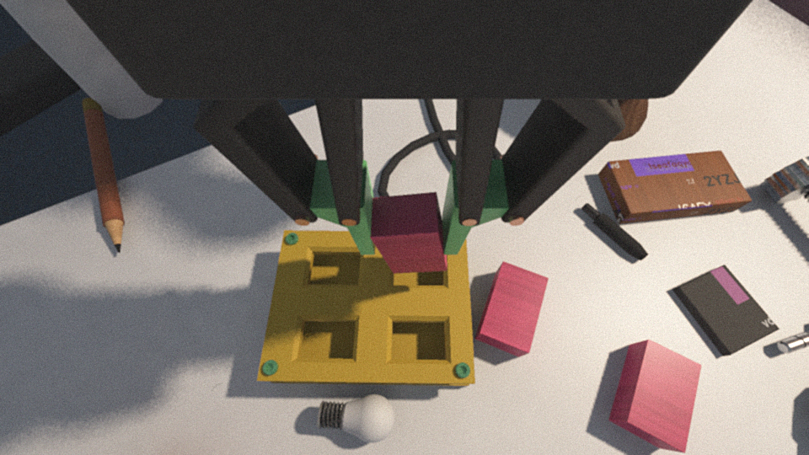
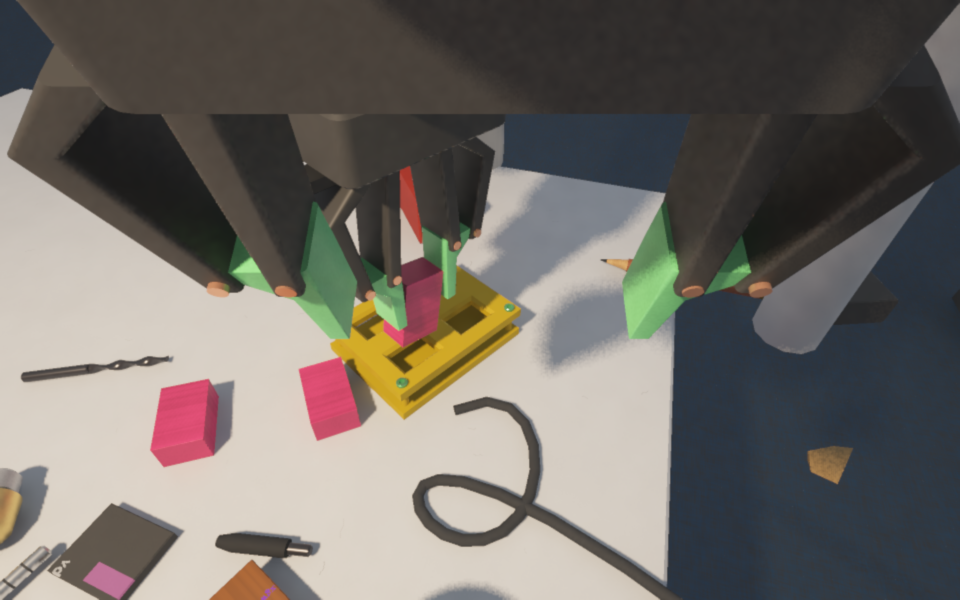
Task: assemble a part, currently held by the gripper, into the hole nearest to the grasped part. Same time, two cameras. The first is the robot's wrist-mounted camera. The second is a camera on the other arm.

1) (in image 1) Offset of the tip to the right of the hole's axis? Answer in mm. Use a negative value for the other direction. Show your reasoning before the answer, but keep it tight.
Tip at (420, 255), hole at (418, 267)
Gap along the axis ≈ 16.9 mm
Pushed straight in, it lands at (419, 267)
Its miss has a component of 0.4 px to the right
Scale that way ≈ 1.94 px/mm
Offset = 0.4 / 1.94 = 0.2 mm
=> 0.2
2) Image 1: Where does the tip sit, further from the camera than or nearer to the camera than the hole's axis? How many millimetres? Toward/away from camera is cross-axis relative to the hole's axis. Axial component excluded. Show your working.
Image 1: tip at (420, 255), hole at (418, 267)
Image 2: tip at (410, 331), hole at (412, 350)
Let g be the gap along the axis, d the offset away from image 1's camera, and s the offset to the right in image 1
s ≈ 0.2 mm
In image 1 it looks 5.8 mm out along the axis: 0.34 g + 0.94 d = 5.8
In image 2 it looks 11.2 mm out along the axis: 0.67 g - 0.64 d - 0.38 s = 11.2
Solving: g = 16.9 mm, d = 0.1 mm
=> further, 0.1 mm
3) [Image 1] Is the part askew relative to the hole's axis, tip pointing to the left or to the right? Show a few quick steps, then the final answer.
Tip at (420, 255)
30 mm back along its center line: (408, 227)
If it were straight, that would be at (422, 227)
The difference has a component of 13.1 px to the left
At about 2.52 px/mm, that's 13.1 / 2.52 = 5.2 mm
Its rear end leans asin(5.2 / 30) = 10° that way, so its tip points to the right
=> right
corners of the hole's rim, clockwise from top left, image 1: (394, 251), (443, 251), (444, 284), (393, 284)
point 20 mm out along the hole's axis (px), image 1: (419, 252)
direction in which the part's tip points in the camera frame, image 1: [0.17, 0.42, 0.89]
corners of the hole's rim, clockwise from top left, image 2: (386, 353), (420, 331), (439, 347), (405, 370)
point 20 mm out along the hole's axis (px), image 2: (410, 327)
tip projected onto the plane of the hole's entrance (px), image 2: (412, 350)
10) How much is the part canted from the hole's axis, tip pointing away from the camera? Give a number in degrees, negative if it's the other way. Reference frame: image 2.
-6
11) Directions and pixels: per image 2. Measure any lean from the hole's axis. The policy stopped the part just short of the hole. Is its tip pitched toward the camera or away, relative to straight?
Its tip is pitched toward the camera.
